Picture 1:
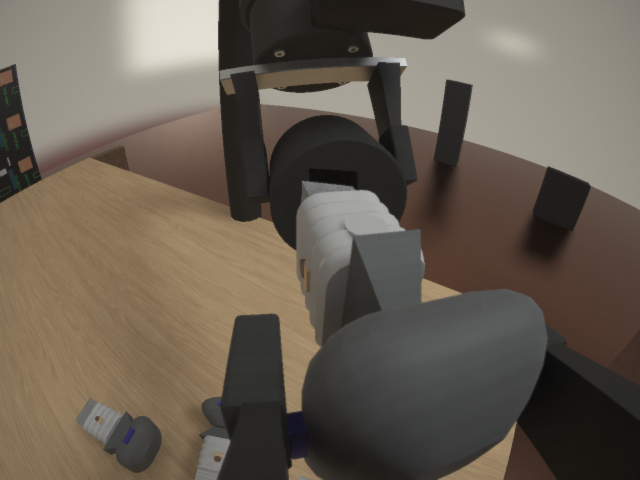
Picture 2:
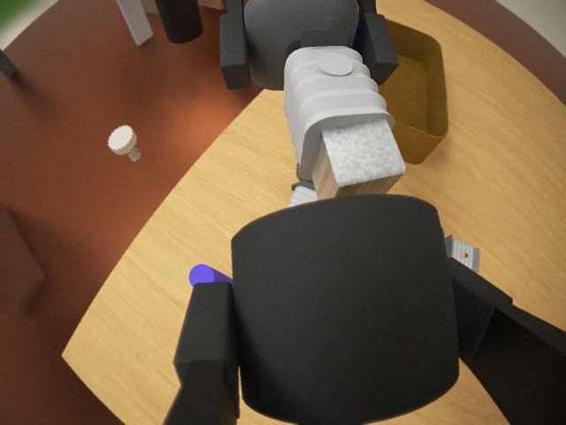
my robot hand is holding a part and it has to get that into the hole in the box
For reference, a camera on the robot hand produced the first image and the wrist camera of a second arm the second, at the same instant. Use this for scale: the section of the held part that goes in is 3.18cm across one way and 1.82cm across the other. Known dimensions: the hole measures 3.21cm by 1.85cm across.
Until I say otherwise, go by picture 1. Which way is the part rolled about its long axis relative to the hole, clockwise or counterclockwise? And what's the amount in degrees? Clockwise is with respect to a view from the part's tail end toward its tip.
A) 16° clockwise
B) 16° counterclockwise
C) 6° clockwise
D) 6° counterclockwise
C
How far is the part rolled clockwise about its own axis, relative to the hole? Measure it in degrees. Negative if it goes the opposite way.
+6
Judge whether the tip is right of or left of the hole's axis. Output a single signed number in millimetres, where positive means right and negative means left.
-5
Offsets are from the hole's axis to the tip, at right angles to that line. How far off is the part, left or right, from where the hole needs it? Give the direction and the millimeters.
5 mm left
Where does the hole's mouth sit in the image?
(335, 203)
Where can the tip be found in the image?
(325, 217)
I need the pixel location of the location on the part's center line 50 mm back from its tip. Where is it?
(374, 318)
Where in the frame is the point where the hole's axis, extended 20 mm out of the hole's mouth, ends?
(346, 230)
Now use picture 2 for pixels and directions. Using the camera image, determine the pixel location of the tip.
(358, 199)
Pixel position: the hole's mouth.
(346, 231)
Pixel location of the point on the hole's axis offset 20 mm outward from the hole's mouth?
(334, 166)
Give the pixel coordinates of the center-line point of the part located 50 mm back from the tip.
(316, 78)
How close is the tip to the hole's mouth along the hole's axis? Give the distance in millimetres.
9 mm
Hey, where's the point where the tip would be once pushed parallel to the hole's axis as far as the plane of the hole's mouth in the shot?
(364, 230)
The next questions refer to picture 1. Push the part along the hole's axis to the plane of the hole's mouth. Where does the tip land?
(321, 205)
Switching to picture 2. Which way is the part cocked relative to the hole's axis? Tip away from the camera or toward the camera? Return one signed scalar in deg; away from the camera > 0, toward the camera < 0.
+2
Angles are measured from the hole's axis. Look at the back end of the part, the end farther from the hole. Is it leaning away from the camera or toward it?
Toward it
